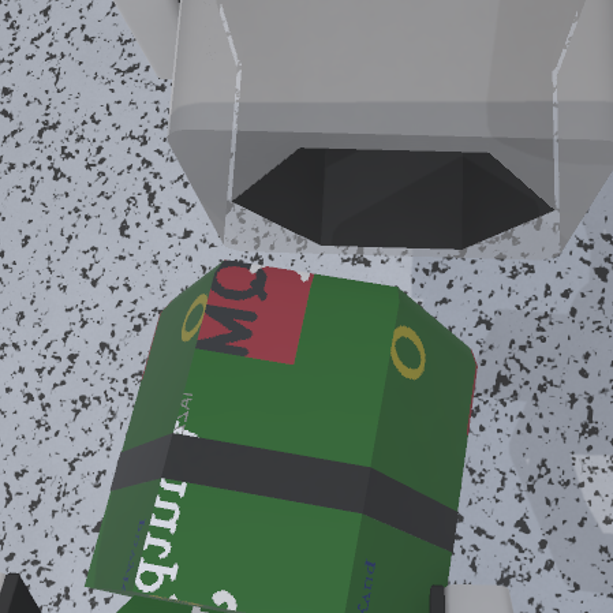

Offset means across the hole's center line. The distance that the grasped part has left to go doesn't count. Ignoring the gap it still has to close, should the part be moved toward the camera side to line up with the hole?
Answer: No
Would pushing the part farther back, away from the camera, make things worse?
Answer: No
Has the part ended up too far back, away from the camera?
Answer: No
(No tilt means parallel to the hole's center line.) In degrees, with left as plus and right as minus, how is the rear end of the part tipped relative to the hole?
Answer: +8°
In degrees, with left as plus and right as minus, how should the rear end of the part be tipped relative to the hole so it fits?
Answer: -8°
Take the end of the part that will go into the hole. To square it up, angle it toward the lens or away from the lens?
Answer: Toward the lens
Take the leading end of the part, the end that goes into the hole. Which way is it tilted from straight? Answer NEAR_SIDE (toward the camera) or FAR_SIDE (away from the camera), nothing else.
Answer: FAR_SIDE
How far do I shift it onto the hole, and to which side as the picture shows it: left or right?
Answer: 6 mm to the right
